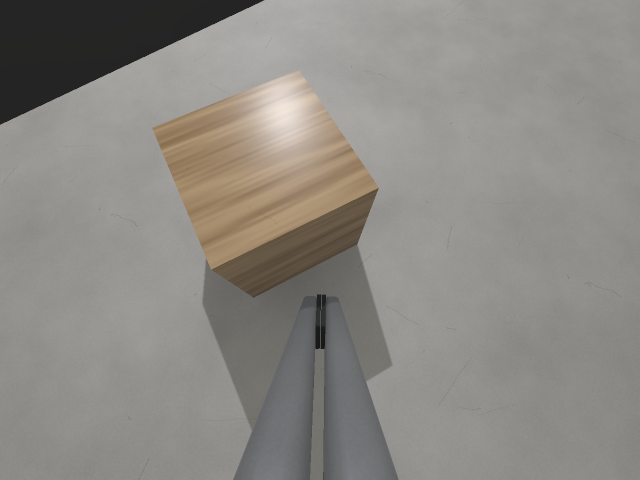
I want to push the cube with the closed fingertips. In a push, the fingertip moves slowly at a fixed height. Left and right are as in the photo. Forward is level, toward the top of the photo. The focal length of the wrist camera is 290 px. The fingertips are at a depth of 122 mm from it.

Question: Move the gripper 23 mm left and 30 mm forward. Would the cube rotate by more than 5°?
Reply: Yes

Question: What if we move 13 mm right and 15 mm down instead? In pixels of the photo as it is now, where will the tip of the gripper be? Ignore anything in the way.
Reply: [348, 309]

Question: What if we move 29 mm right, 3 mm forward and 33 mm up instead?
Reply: [413, 283]

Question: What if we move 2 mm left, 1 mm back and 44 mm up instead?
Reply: [313, 289]

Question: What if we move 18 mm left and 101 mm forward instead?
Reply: [287, 114]

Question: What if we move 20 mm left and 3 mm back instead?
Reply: [273, 312]

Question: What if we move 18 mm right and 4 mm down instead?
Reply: [363, 306]

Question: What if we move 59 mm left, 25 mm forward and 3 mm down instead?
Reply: [192, 251]

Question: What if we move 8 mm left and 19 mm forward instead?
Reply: [303, 261]
